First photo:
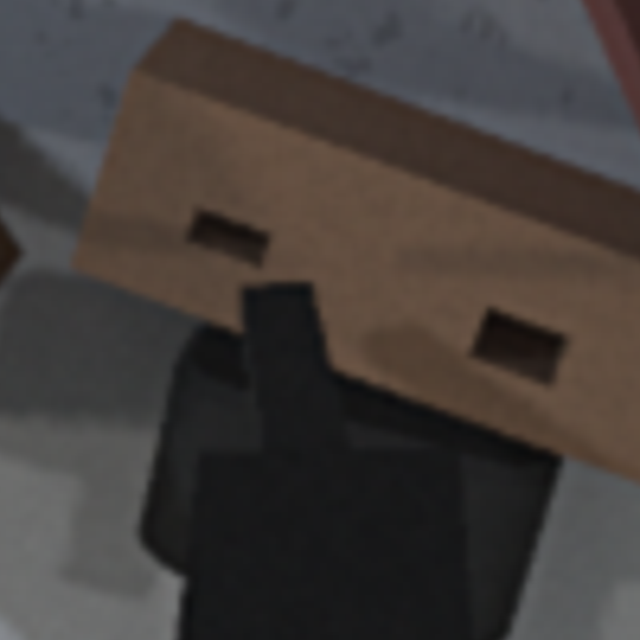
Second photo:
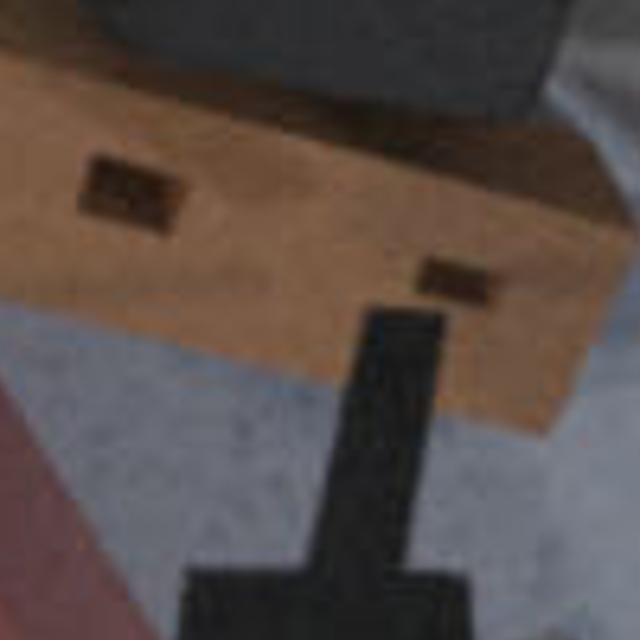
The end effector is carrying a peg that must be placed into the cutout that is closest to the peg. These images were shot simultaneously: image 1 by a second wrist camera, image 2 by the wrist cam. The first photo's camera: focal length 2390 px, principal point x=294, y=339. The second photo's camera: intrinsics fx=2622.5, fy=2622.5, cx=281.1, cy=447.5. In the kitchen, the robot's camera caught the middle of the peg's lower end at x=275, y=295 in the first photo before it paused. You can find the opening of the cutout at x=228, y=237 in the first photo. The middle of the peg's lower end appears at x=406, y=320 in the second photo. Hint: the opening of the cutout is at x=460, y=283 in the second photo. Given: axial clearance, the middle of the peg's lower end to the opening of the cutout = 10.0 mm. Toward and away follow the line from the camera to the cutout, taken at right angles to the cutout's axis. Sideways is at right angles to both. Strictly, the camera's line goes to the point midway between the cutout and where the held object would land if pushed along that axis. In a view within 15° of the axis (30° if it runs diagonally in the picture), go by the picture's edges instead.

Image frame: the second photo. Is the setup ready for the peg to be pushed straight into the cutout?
No. Swing the peg's back end 14° right and 6° farther from the camera, pivoting on its tip. Twist it 19° clockwise, as seen from its back end. Shift the peg 5.6 mm right and 4.2 mm farther from the camera. Then guide it straight in.
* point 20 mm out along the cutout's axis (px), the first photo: x=184, y=310
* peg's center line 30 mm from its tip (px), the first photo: x=300, y=430
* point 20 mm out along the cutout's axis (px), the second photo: x=503, y=395
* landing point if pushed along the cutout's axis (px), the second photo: x=388, y=267
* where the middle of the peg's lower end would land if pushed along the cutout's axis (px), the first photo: x=294, y=259
